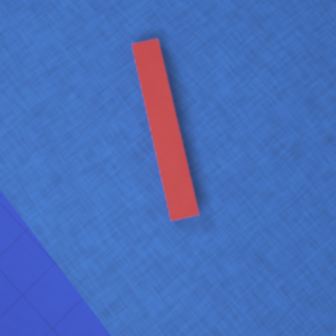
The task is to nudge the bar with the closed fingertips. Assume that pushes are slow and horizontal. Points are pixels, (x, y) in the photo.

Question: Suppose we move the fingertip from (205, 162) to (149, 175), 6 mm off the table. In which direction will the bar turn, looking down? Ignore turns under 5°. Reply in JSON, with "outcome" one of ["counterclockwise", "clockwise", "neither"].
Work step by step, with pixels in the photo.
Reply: In the photo, it goes mostly left.
The center of mass is at (164, 127).
The push's line passes below the center of mass.
Pushing left, below the center of mass, turns it clockwise.
Answer: {"outcome": "clockwise"}
